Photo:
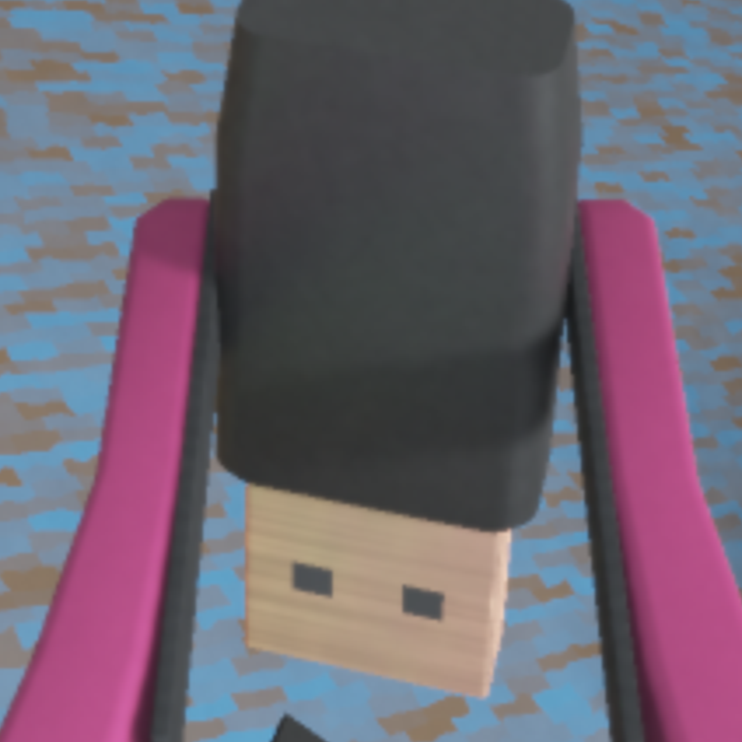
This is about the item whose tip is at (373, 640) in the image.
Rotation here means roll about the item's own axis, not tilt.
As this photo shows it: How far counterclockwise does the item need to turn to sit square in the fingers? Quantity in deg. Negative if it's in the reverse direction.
12.2
